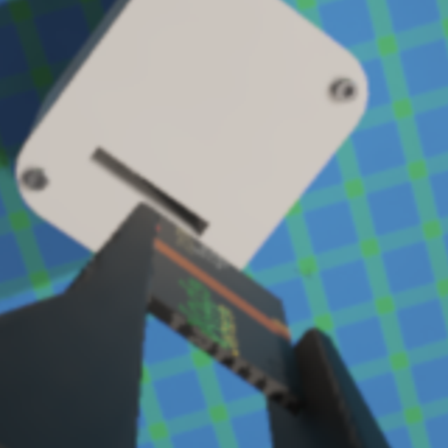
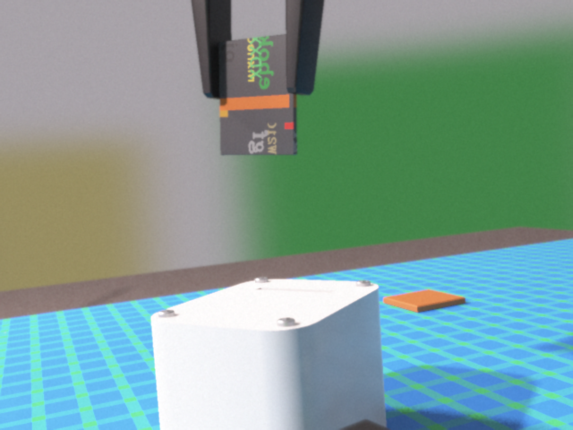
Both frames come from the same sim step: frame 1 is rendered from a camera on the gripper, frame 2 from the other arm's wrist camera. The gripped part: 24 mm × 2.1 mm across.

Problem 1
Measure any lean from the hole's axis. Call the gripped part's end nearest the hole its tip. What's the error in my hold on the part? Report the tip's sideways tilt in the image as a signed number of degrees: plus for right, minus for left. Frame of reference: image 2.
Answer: -4°
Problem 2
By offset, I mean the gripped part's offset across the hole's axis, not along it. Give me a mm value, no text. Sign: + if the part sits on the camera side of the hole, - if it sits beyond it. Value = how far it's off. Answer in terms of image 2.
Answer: 3.4
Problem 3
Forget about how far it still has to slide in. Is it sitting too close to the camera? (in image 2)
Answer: Yes
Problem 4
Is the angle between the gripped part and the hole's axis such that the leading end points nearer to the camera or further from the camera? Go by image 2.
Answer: further
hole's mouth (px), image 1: (149, 192)
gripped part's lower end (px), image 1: (210, 256)
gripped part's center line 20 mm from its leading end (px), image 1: (213, 309)
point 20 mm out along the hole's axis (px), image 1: (151, 229)
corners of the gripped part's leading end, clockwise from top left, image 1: (147, 202), (281, 299), (273, 310), (138, 213)
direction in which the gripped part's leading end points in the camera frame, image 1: [0.00, -0.18, 0.98]
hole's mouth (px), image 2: (294, 290)
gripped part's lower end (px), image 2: (257, 155)
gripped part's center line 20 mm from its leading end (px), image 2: (257, 82)
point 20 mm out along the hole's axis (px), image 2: (289, 221)
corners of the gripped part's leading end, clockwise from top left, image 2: (220, 155), (224, 155), (297, 154), (293, 154)
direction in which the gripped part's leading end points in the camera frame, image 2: [0.00, 0.99, 0.10]
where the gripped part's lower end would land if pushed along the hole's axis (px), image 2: (267, 294)
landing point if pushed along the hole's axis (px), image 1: (194, 177)
